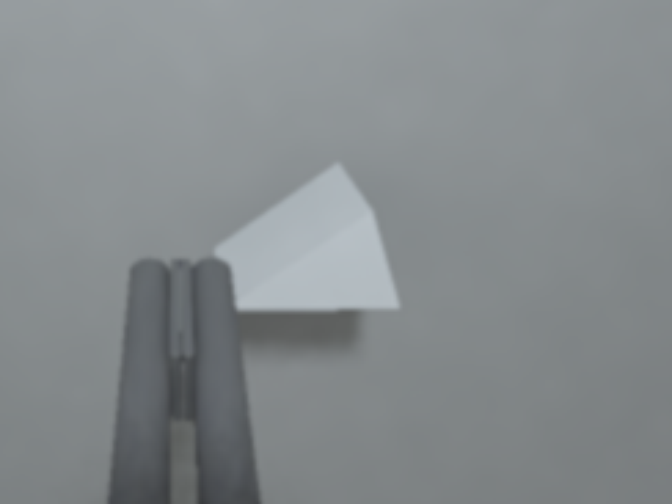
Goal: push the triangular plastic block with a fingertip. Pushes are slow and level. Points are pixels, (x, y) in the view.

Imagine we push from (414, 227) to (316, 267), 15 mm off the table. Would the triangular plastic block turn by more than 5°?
Yes.
